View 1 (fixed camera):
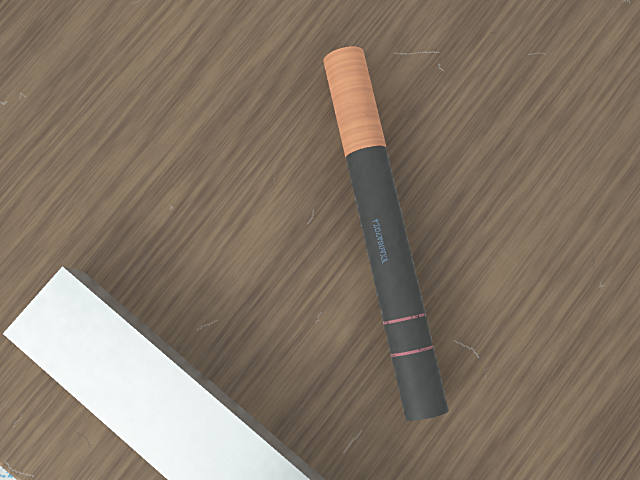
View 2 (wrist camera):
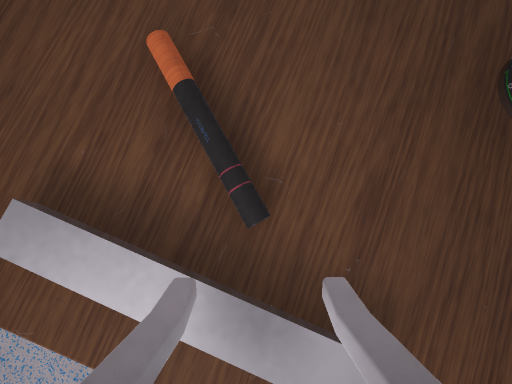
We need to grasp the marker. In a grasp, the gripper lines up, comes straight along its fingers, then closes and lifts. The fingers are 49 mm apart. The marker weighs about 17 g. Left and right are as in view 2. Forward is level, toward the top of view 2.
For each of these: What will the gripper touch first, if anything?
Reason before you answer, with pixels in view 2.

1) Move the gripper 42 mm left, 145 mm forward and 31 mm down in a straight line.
Path of the gripper's tip: (259, 288) to (188, 24)
Height above the table: 61 mm to 29 mm
Nothing is in the way.
Answer: Nothing
